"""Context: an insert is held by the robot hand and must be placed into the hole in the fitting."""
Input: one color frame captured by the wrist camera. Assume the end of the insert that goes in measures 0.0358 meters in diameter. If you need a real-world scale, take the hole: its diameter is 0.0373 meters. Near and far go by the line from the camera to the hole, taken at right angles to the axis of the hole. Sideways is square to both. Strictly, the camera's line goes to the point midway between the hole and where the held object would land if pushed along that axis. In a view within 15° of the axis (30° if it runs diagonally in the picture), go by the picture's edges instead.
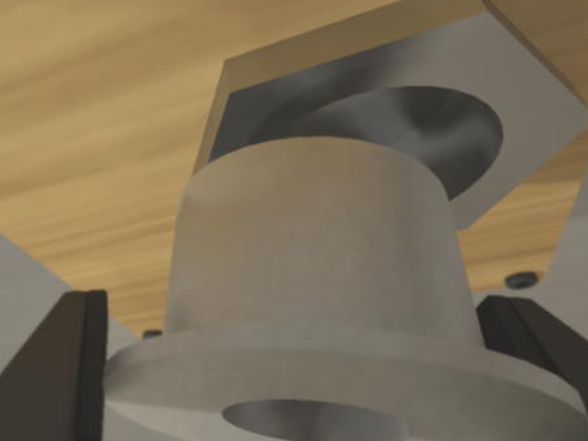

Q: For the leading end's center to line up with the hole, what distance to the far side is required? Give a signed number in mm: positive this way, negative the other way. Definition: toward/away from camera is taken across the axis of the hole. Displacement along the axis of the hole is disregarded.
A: 8.7
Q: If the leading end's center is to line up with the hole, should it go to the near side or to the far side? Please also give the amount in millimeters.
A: 8.7 mm to the far side
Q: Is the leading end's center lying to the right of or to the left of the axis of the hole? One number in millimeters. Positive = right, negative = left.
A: -10.6
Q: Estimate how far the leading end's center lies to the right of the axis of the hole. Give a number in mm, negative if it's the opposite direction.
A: -10.6
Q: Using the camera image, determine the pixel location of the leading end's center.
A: [302, 220]
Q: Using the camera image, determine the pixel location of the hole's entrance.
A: [368, 172]
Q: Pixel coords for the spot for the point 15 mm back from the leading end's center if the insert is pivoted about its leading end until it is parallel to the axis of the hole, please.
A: [324, 323]
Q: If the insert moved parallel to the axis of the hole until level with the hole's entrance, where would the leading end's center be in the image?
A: [289, 158]
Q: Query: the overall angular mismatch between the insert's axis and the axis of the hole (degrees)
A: 8
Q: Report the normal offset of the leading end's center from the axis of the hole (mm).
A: 13.7
